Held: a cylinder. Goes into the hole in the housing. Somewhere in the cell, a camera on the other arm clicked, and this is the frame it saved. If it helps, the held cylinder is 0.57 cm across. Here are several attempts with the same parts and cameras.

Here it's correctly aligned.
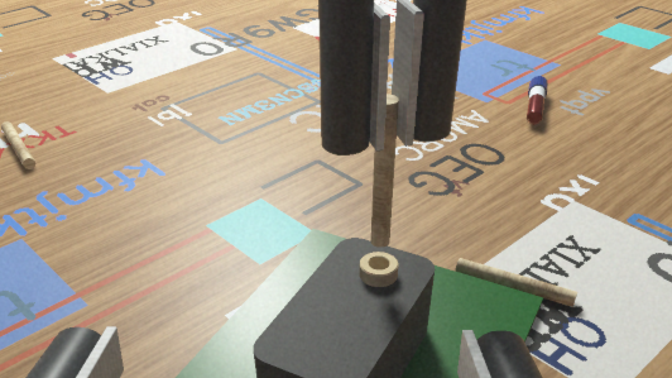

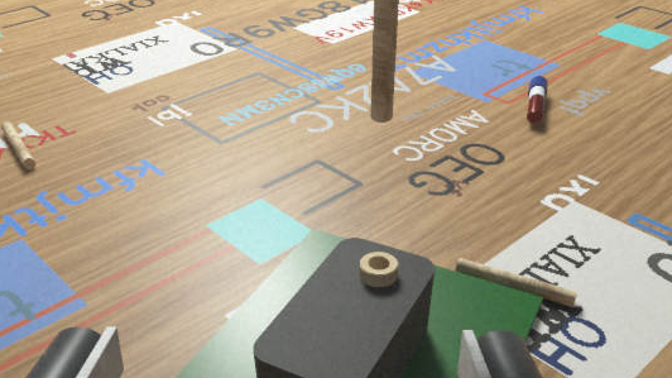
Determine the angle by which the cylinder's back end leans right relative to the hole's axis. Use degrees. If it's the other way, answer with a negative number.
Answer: 0

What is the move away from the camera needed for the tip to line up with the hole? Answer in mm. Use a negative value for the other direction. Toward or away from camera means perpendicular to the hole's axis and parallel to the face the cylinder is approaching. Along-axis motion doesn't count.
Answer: -1.5

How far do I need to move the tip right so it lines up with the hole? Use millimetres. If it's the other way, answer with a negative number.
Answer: +1.3

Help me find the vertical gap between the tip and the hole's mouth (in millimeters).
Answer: 47.2

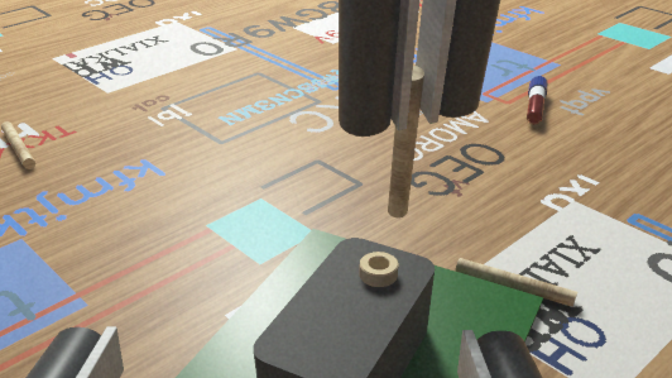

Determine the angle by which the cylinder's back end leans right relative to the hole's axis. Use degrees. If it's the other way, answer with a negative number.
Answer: +1

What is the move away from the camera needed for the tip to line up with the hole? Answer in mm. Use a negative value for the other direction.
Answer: +0.9

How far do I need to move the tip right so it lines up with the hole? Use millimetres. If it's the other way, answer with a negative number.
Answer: -4.5

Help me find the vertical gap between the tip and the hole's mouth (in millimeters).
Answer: 19.9

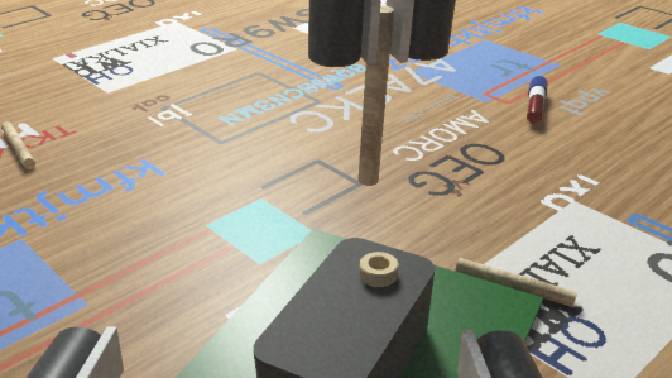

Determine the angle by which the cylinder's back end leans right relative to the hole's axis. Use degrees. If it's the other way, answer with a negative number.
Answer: +2

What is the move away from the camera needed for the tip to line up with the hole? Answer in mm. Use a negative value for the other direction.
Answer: +0.7

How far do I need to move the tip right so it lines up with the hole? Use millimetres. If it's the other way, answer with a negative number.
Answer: +4.2

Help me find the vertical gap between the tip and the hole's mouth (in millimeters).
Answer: 29.2

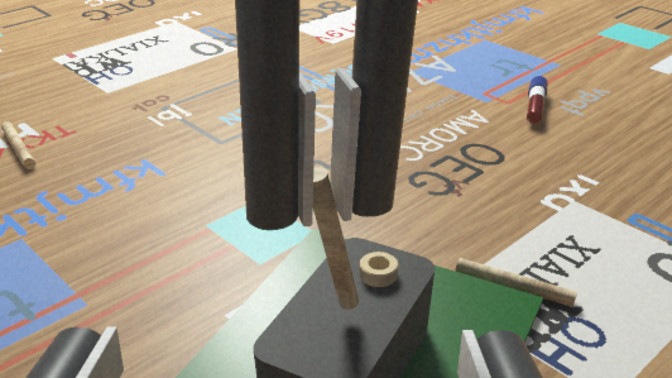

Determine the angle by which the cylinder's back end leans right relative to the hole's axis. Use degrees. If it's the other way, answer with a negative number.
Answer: -11

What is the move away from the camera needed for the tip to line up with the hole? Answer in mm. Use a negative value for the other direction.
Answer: +19.5

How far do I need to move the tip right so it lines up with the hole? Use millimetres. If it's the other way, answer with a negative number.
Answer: +8.4

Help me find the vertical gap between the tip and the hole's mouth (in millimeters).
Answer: 0.7

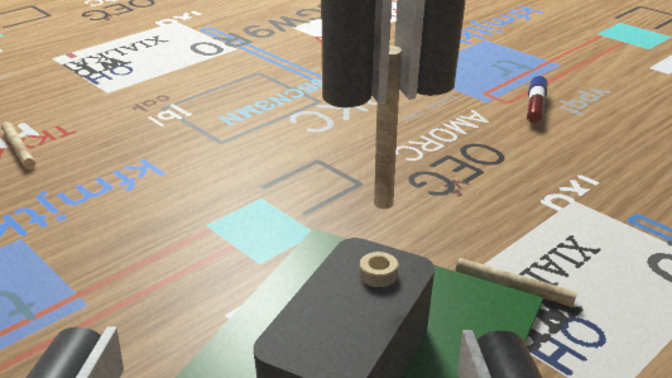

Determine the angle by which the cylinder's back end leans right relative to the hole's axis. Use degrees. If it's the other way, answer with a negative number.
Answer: -1

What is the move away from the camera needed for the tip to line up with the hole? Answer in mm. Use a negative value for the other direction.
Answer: -4.3

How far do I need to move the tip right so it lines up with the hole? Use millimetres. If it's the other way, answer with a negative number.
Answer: -0.5

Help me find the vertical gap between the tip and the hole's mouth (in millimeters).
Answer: 18.7
